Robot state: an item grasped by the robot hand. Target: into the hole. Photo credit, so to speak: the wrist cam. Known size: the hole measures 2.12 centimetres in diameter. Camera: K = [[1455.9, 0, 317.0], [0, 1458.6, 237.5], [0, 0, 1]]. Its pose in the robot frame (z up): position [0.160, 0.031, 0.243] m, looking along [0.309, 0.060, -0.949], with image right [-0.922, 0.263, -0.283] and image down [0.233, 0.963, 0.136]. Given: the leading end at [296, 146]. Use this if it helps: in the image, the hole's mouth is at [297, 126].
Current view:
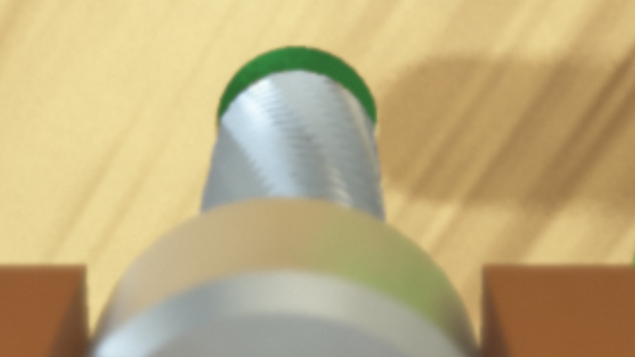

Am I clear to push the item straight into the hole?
Yes. It's lined up and straight, so guide it straight in.
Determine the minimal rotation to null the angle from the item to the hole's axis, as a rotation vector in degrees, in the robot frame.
[0, 0, 0]
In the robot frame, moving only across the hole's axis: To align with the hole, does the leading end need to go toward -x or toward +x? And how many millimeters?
0.0 mm
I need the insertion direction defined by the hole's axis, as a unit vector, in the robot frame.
[0.22, -0.26, -0.94]
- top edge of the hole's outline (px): [296, 45]
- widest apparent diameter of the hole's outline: 163 px
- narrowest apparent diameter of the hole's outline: 158 px
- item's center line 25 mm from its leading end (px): [293, 210]
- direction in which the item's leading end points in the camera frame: [0.00, -0.33, 0.94]
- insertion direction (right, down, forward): [0.00, -0.32, 0.95]
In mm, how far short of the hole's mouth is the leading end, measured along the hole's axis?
Can't tell exactly from nearly end-on: probably 0 to 19 mm. A side view would settle it.
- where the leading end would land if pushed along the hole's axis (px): [297, 128]
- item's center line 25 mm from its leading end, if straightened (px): [293, 208]
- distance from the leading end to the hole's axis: 0.2 mm
